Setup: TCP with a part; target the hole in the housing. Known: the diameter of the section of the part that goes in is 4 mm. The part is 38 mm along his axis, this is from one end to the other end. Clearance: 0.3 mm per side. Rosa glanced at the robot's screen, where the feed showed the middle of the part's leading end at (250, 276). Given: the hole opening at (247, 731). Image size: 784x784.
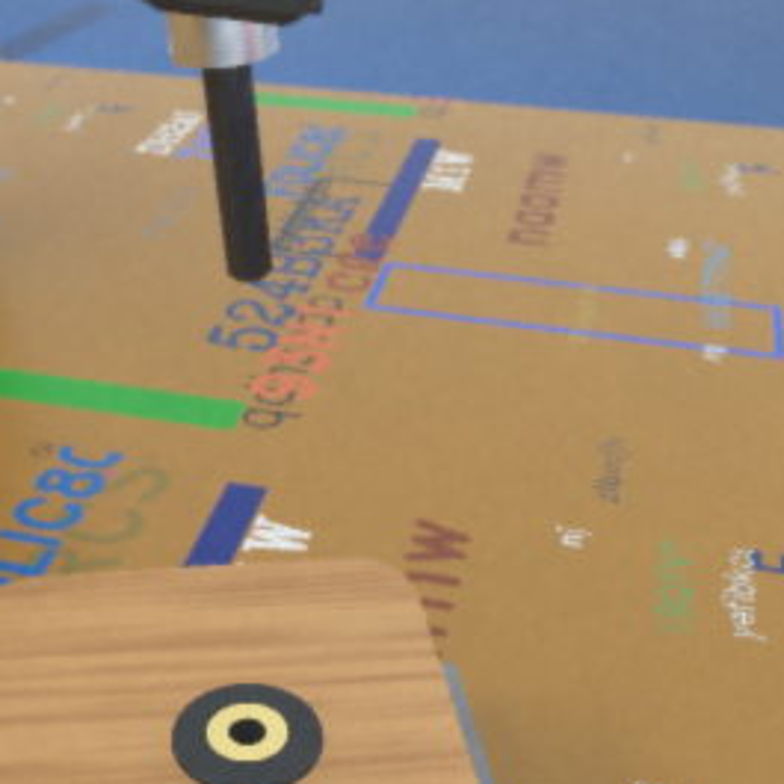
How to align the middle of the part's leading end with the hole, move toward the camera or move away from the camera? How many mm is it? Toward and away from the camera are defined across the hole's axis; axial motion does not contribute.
toward, 0.5 mm
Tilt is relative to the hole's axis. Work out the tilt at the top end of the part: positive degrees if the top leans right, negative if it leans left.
-6°
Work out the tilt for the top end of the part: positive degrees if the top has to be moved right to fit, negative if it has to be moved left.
+6°
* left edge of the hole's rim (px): (227, 732)
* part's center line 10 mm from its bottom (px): (237, 158)
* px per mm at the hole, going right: 8.8
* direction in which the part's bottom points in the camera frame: [0.10, 0.78, 0.62]
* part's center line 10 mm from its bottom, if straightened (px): (249, 159)
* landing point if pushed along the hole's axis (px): (254, 728)
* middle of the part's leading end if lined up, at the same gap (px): (240, 279)
